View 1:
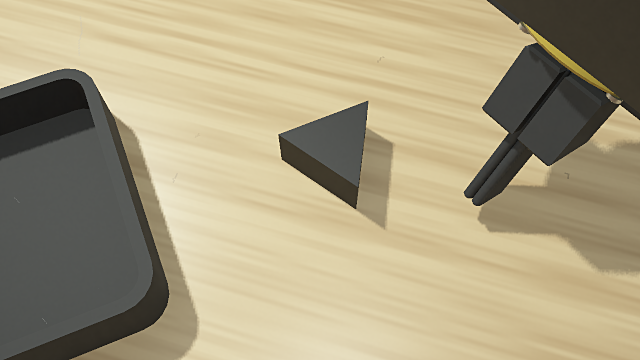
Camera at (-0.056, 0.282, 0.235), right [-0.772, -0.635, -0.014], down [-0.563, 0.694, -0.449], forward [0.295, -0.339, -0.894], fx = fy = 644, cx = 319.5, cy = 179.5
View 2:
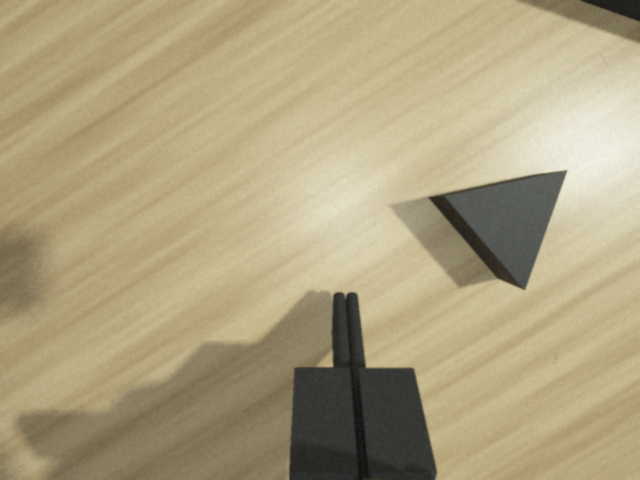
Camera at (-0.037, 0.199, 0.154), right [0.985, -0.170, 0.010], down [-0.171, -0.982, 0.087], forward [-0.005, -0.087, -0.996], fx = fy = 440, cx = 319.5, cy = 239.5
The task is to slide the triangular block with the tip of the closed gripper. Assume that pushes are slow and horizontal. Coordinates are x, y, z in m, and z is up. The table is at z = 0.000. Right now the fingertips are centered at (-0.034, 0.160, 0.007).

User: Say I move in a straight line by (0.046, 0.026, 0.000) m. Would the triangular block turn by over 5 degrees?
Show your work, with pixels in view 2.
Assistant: The push goes from (344, 312) to (465, 213).
In view 2, it goes mostly right.
The center of mass is at (498, 218). Projected to the push's height, it's at (494, 217).
The push's line passes above the center of mass.
Pushing right, above the center of mass, turns it clockwise.
Answer: Yes.

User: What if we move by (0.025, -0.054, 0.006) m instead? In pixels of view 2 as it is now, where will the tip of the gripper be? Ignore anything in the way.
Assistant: (444, 460)
